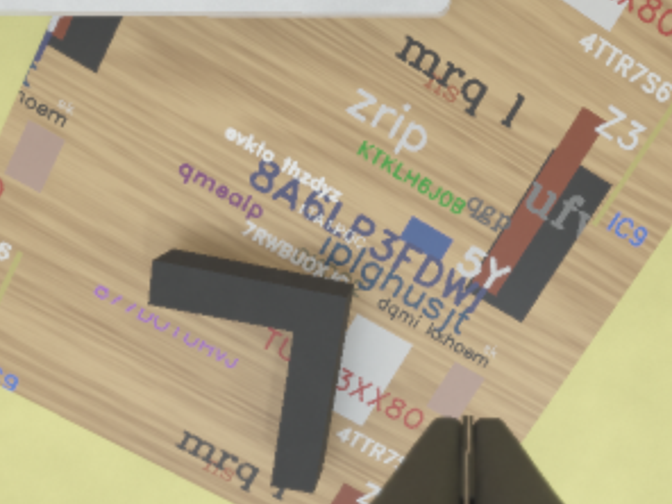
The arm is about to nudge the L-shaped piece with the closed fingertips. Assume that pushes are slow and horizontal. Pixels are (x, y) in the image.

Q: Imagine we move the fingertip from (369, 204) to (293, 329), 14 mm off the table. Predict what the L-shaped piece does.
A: It slides along with almost no turn.
